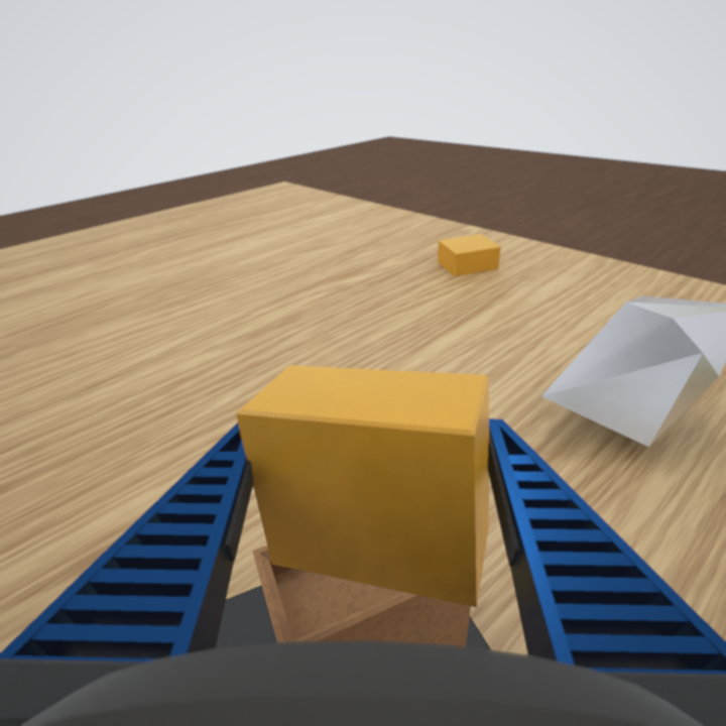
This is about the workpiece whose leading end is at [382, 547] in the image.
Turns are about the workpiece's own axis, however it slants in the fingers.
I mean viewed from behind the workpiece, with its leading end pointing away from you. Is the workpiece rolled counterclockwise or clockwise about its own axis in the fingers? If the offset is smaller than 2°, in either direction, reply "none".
Clockwise
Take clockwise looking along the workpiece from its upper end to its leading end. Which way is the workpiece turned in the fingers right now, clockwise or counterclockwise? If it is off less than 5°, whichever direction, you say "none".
Clockwise
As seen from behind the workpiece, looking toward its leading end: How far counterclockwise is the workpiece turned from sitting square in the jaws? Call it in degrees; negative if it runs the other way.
-18.1
